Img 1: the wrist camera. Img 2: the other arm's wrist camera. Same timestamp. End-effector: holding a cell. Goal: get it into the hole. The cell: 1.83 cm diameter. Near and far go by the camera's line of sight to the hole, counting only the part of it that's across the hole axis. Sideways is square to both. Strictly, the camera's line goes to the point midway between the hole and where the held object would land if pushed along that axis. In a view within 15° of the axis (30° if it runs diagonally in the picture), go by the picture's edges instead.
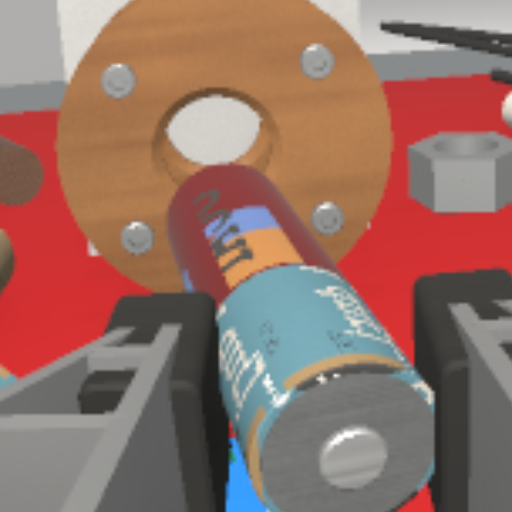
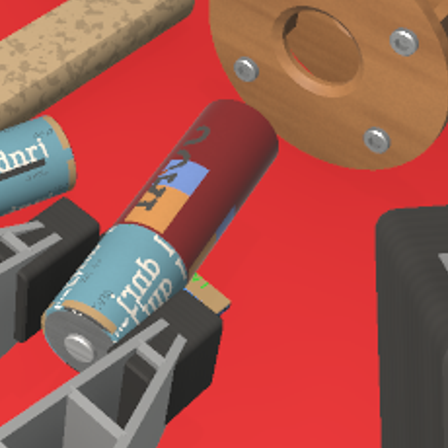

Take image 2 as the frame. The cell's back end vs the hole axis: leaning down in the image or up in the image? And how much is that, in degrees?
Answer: Down, 7°
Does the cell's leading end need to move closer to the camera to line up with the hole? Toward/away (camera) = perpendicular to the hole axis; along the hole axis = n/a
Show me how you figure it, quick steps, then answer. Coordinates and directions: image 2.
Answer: Image 2: tip at (240,132), hole at (316,52)
Image 1: tip at (226,220), hole at (217,151)
Let g be the gap along the axis, d the offset away from image 2's camera, and s the offset downward in image 2
s ≈ 1.2 mm
In image 2 it looks 23.6 mm out along the axis: 0.71 g + 0.7 d = 23.6
In image 1 it looks 10.5 mm out along the axis: 0.26 g + 0.87 d + 0.43 s = 10.5
Solving: g = 31.1 mm, d = 2.2 mm
Answer: Yes
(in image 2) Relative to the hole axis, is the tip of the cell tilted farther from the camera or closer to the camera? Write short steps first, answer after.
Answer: If it were straight, the cell would be seen about 50° from end-on
It's seen about 48° from end-on
Its back end leans 50 - 48 = 2° closer to the camera, so its tip points farther from the camera
Answer: Farther
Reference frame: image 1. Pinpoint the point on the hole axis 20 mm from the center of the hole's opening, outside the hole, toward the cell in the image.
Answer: (221,183)
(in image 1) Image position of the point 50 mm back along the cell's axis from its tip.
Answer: (309,376)
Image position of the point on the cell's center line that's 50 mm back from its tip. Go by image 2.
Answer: (123,290)
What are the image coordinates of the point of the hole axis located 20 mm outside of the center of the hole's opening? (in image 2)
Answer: (269,97)
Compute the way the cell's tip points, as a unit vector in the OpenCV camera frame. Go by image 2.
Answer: [0.53, -0.54, 0.66]
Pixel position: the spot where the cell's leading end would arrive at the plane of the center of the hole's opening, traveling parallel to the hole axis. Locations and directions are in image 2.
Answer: (314,60)
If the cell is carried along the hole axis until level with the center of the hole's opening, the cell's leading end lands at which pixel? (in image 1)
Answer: (218,165)
